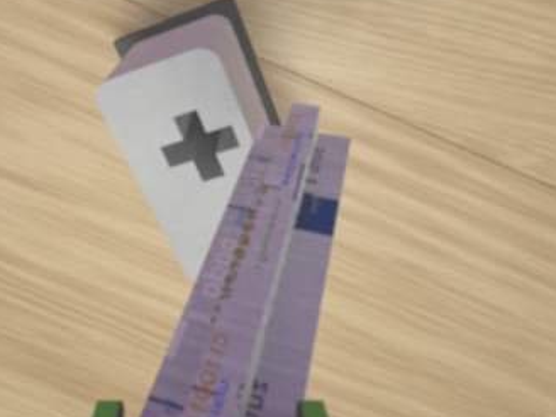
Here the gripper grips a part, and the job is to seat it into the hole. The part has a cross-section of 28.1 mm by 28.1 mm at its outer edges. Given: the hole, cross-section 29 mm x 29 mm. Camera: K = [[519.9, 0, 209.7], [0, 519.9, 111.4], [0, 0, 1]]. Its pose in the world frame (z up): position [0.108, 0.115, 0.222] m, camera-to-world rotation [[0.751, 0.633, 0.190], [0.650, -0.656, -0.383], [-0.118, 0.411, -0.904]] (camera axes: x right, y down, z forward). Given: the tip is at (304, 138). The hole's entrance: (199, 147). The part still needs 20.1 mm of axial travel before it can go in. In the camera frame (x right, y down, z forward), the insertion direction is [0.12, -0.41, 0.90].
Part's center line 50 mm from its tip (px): (268, 263)
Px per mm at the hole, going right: 2.7
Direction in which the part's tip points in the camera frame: [0.32, -0.57, 0.76]
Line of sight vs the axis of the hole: 29.4°
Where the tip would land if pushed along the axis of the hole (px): (302, 112)

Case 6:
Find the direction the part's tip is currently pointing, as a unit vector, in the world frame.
[0.02, 0.29, -0.96]

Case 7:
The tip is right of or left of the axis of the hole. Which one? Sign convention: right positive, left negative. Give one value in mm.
35.3

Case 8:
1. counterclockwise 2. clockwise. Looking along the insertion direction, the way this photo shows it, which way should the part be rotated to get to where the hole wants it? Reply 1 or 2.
1

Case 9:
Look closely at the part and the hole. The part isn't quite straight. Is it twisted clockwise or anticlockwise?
clockwise

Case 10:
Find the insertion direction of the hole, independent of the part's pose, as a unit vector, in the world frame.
[0.00, 0.00, -1.00]

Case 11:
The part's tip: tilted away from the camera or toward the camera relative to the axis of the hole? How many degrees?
Toward, 12.8°

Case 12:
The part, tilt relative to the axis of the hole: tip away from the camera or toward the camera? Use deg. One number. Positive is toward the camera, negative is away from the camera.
12.8

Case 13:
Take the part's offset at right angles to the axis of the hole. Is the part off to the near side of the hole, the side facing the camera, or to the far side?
near

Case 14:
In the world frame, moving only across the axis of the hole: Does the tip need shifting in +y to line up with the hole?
No

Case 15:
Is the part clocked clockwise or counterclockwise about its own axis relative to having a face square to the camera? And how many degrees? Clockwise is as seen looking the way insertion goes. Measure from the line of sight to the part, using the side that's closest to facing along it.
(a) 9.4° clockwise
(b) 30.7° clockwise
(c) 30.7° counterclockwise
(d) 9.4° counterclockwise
d

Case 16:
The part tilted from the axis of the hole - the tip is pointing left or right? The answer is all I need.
Right
